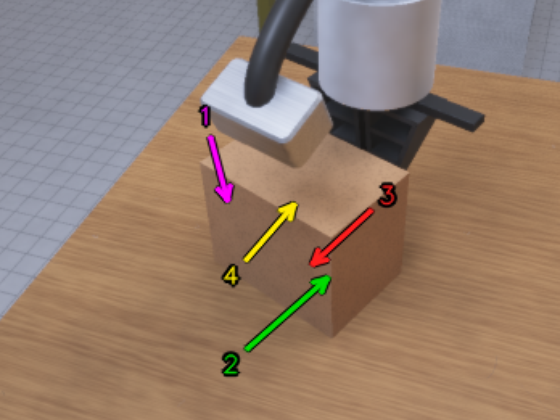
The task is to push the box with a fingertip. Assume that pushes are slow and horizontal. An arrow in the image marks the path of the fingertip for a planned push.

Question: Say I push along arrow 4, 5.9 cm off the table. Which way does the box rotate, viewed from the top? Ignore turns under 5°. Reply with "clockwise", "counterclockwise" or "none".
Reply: none
